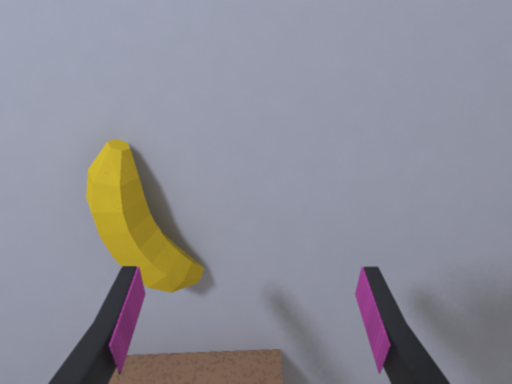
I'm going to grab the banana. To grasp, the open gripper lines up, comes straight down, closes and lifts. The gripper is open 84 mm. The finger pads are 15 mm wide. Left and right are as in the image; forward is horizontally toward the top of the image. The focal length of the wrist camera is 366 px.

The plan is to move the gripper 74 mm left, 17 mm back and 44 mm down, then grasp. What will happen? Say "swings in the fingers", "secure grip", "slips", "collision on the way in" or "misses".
misses
